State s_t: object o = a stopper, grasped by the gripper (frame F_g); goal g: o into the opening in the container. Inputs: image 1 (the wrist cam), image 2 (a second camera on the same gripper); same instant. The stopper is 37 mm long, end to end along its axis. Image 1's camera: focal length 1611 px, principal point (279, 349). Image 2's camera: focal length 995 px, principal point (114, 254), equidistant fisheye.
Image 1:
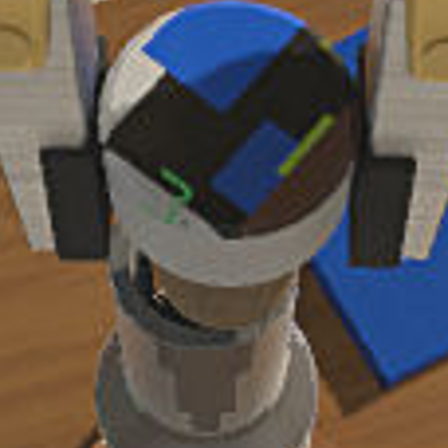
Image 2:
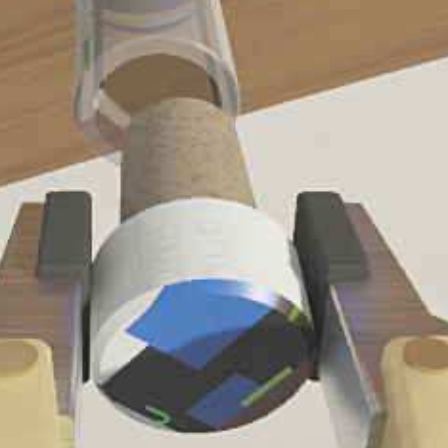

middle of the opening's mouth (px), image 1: (203, 257)
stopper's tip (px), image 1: (227, 264)
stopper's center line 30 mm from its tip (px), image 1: (229, 146)
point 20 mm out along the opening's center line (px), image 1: (202, 185)
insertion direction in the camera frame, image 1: [-0.04, 0.30, 0.95]
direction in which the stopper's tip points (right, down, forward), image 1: [-0.04, 0.30, 0.95]
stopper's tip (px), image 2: (180, 146)
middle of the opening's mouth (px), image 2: (157, 109)
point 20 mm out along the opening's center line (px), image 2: (166, 208)
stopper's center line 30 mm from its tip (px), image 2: (199, 318)
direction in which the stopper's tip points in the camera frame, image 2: [-0.02, -0.67, 0.75]
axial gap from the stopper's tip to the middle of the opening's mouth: 5 mm
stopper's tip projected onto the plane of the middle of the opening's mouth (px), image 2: (177, 125)
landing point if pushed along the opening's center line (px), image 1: (226, 280)
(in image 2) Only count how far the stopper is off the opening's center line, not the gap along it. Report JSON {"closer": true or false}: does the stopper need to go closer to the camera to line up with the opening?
{"closer": true}
